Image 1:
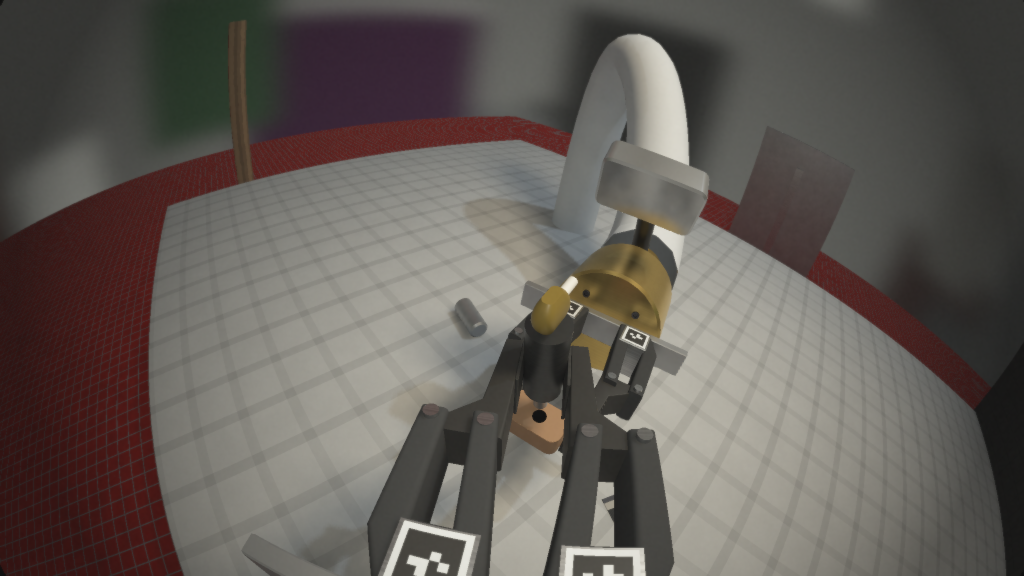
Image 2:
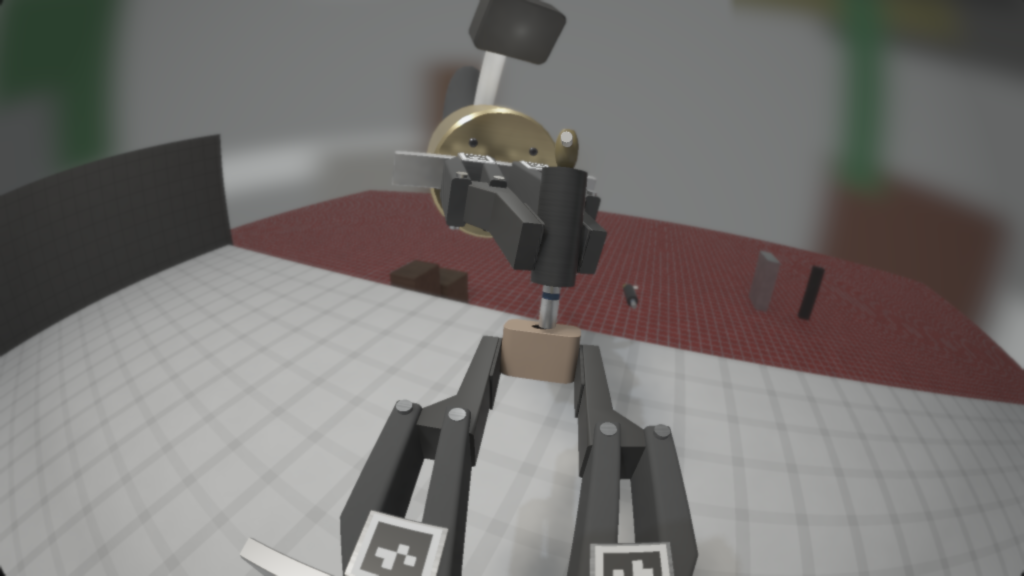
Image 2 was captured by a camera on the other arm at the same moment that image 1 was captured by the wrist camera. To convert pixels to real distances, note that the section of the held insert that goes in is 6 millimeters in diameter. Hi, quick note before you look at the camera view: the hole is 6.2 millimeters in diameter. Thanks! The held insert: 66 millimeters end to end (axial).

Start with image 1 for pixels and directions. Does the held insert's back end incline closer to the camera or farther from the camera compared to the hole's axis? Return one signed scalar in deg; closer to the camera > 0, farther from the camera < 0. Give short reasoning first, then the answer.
Tip at (540, 403)
50 mm back along its center line: (548, 330)
If it were straight, that would be at (548, 335)
The difference has a component of 4.7 px farther from the camera
At about 2.62 px/mm, that's 4.7 / 2.62 = 1.8 mm
Its back end leans asin(1.8 / 50) = 2° that way, so its tip points closer to the camera
Final answer: -2
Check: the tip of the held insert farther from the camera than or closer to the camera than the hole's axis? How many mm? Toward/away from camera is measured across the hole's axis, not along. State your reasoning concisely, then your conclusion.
Image 1: tip at (540, 403), hole at (539, 416)
Image 2: tip at (547, 326), hole at (540, 327)
Let g be the gap along the axis, d the offset away from image 1's camera, and s the offset to the right in image 1
s ≈ -0.3 mm
In image 1 it looks 5.6 mm out along the axis: 0.39 g + 0.92 d = 5.6
In image 2 it looks 0.5 mm out along the axis: 0.97 g - 0.24 d - 0.1 s = 0.5
Solving: g = 1.8 mm, d = 5.3 mm
Final answer: Farther, 5.3 mm
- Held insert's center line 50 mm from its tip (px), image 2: (564, 178)
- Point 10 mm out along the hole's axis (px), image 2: (543, 299)
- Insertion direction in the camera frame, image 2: [-0.09, 0.98, 0.15]
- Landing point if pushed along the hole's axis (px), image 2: (546, 331)
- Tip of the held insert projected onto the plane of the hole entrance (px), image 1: (540, 404)
